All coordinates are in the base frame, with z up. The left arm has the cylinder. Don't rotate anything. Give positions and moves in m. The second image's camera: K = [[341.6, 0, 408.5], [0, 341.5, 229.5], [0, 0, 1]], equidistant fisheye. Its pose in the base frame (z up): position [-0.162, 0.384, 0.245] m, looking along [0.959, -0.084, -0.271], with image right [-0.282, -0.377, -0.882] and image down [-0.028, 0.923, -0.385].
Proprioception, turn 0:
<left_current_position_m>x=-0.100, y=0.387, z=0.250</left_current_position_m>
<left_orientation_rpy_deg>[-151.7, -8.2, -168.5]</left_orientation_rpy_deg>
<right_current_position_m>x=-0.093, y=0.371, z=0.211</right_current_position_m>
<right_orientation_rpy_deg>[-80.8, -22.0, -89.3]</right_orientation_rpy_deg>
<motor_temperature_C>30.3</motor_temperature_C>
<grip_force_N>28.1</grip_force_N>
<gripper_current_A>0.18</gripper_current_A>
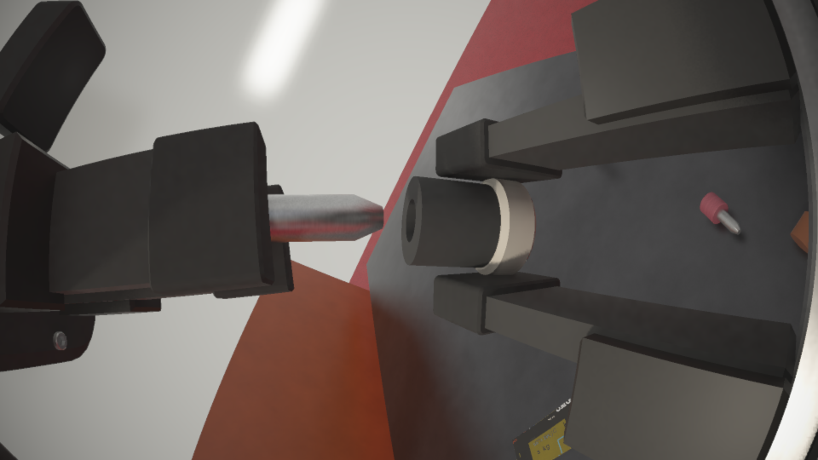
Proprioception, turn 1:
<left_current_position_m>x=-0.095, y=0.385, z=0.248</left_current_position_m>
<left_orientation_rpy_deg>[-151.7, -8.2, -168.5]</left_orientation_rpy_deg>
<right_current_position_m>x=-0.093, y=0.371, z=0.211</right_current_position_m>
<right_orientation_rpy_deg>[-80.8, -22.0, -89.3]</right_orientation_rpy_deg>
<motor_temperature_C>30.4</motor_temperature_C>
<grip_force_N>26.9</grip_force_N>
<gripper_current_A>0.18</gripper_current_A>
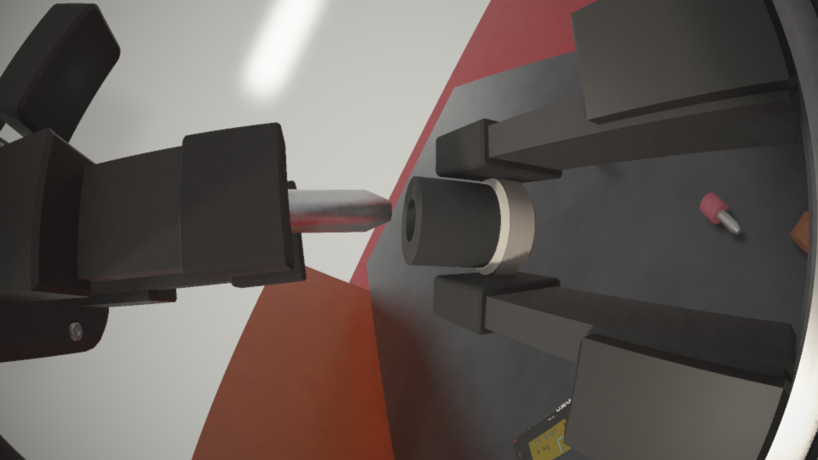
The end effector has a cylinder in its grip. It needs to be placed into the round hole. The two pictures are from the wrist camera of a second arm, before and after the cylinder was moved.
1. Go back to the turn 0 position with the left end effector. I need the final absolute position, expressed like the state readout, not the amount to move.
x=-0.100, y=0.387, z=0.250

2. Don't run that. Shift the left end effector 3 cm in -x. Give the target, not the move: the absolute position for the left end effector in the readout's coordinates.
x=-0.125, y=0.385, z=0.248

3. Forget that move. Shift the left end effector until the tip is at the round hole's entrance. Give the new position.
x=-0.096, y=0.385, z=0.243
